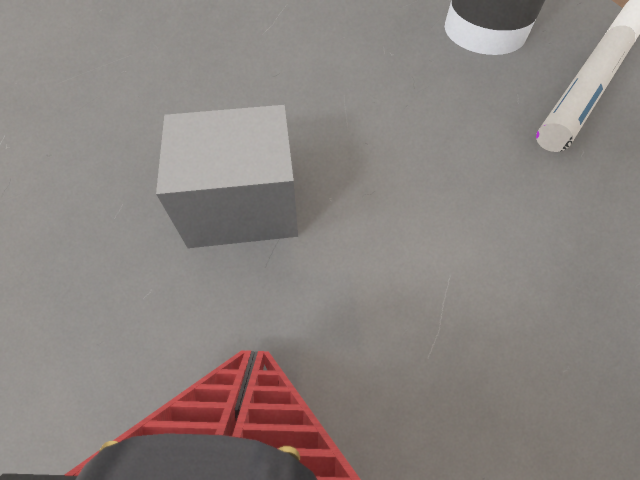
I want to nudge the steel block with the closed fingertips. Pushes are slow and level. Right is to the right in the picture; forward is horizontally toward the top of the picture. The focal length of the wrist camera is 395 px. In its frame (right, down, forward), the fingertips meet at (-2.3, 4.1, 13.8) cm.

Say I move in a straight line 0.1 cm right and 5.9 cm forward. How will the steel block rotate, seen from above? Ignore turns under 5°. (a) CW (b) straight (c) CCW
c
